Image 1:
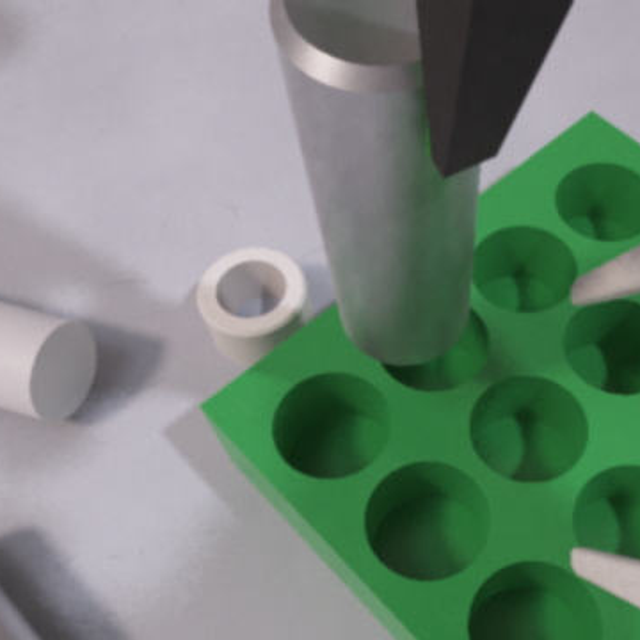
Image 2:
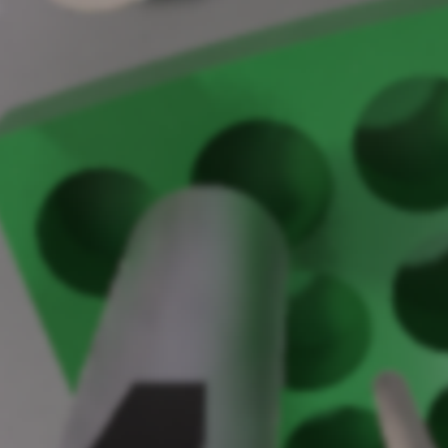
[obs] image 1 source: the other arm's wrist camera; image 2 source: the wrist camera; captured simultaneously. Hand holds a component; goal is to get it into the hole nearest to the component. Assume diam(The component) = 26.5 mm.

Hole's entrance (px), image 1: (432,342)
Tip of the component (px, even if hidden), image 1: (405,311)
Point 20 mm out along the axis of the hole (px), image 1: (431,292)
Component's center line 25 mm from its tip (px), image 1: (399,243)
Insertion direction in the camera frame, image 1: [0.00, 0.44, 0.90]
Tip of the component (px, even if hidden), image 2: (209,254)
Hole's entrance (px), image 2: (260,188)
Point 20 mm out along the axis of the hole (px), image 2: (259,223)
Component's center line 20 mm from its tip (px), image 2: (196,315)
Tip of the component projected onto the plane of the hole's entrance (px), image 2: (216,209)
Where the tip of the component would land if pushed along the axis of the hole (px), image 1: (409,369)
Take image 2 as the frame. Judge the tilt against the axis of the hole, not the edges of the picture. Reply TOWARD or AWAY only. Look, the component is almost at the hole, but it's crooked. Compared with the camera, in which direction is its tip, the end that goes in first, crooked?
TOWARD
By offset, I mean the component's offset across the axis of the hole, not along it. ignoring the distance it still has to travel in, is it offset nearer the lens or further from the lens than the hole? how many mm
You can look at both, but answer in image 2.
further from the lens, 5 mm
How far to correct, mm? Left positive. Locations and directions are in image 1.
-6 mm
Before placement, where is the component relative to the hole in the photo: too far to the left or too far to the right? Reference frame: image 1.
It's too far to the left.
